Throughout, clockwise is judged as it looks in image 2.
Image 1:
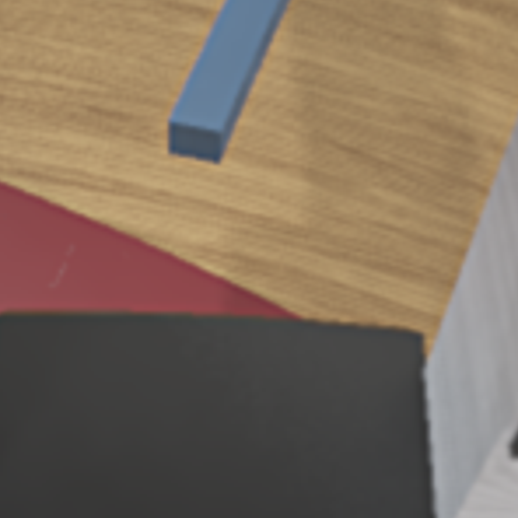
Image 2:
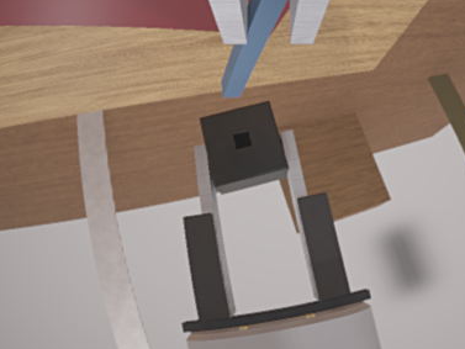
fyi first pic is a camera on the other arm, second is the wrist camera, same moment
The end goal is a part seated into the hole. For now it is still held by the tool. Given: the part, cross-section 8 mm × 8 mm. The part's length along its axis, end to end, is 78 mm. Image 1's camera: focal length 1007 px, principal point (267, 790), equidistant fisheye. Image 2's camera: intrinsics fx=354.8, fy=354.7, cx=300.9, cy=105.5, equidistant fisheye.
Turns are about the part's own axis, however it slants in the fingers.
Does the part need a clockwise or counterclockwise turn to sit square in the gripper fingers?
clockwise

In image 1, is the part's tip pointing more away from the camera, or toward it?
toward
